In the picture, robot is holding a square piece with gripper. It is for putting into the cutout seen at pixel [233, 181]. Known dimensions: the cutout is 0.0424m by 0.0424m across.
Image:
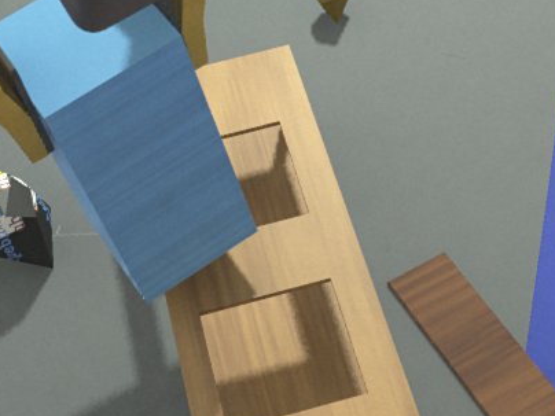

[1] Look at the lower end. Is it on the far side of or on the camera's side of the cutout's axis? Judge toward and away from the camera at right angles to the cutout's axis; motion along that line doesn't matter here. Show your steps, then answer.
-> Lower end at (171, 225), cutout at (233, 181)
Gap along the axis ≈ 10.2 mm
Pushed straight in, it lands at (177, 244)
Its miss has a component of 47.3 px towards the camera
Scale that way ≈ 2.38 px/mm
Offset = 47.3 / 2.38 = 19.9 mm
Answer: camera's side
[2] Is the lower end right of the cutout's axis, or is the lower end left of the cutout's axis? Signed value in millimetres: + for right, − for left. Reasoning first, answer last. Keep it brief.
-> Lower end at (171, 225), cutout at (233, 181)
Gap along the axis ≈ 10.2 mm
Pushed straight in, it lands at (177, 244)
Its miss has a component of 69.8 px left
Scale that way ≈ 3.04 px/mm
Offset = 69.8 / 3.04 = 23.0 mm
Answer: -23.0
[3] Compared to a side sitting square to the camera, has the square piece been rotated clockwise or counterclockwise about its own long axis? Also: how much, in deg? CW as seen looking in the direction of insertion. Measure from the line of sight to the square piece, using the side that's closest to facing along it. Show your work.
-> Across its lower end, its midline runs from (117, 261) to (225, 191)
Square to the camera, that would run from (113, 254) to (229, 197)
So it's rolled about 9° counterclockwise
Answer: counterclockwise, 9 degrees
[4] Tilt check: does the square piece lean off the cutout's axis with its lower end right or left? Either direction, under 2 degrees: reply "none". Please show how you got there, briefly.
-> Lower end at (171, 225)
50 mm back along its center line: (124, 127)
If it were straight, that would be at (141, 123)
The difference has a component of 17.9 px left
At about 3.5 px/mm, that's 17.9 / 3.5 = 5.1 mm
Its tail end leans asin(5.1 / 50) = 6° that way, so its lower end points right
Answer: right
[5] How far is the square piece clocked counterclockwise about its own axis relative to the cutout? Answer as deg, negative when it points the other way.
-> 19
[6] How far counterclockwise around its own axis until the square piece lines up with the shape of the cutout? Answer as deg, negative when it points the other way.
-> -19
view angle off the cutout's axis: 39 degrees
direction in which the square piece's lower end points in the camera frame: [0.19, 0.61, 0.77]
